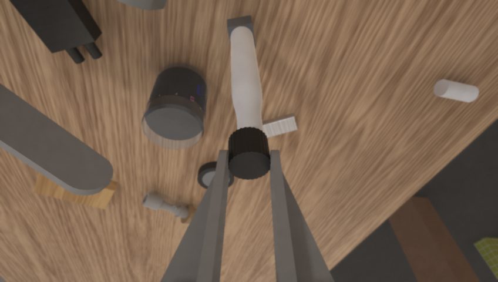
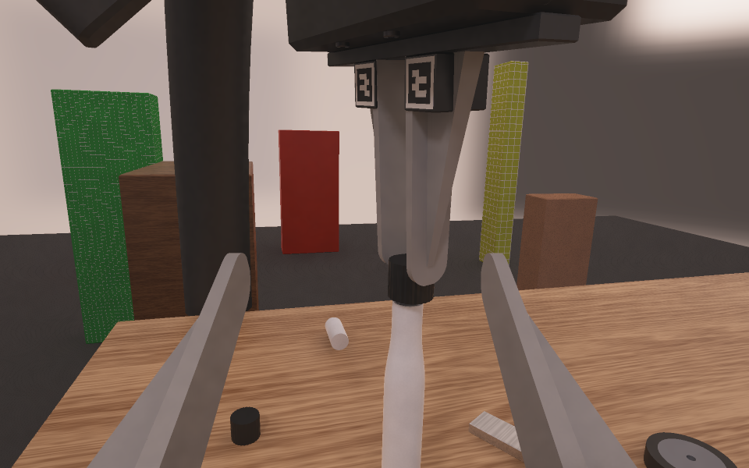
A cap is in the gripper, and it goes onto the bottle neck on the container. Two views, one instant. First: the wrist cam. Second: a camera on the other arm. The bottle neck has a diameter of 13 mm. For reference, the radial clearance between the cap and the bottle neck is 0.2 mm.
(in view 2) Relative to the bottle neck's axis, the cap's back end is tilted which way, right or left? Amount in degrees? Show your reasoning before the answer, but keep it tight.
Leading end at (410, 295)
10 mm back along its center line: (411, 273)
If it were straight, that would be at (411, 273)
The difference has a component of 0.0 px right
At about 2.44 px/mm, that's 0.0 / 2.44 = 0.0 mm
Its back end leans asin(0.0 / 10) = 0° that way
Answer: 0°
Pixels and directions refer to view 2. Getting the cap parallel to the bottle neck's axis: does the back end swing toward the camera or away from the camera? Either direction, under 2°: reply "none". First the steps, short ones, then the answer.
If it were straight, the cap would be seen about 69° from end-on
It's seen about 69° from end-on
Its back end leans 69 - 69 = 0°
Answer: none
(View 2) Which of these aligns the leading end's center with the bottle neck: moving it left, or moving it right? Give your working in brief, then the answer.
Leading end at (410, 295), bottle neck at (407, 300)
Gap along the axis ≈ 2.6 mm
Pushed straight on, it lands at (410, 301)
Its miss has a component of 2.4 px right
Scale that way ≈ 2.4 px/mm
Offset = 2.4 / 2.4 = 1.0 mm
Answer: Left
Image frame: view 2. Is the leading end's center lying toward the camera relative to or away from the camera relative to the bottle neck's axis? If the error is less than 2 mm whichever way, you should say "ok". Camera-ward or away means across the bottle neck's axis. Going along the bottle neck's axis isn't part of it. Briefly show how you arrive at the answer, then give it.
View 2: leading end at (410, 295), bottle neck at (407, 300)
View 1: leading end at (247, 141), bottle neck at (250, 137)
Let g be the gap along the axis, d the offset away from view 2's camera, and s the offset to the right in view 2
s ≈ 1.0 mm
In view 2 it looks 2.0 mm out along the axis: 0.93 g + 0.37 d = 2.0
In view 1 it looks -1.6 mm across the axis (right is positive): 0.79 d - 0.61 s = -1.6
Solving: g = 2.6 mm, d = -1.3 mm
Answer: ok
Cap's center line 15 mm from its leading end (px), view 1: (249, 165)
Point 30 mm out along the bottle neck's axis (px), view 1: (255, 188)
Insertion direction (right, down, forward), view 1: [-0.07, -0.69, 0.72]
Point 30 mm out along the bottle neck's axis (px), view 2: (410, 231)
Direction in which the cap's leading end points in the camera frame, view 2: [-0.02, 0.97, 0.23]
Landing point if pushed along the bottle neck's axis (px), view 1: (247, 137)
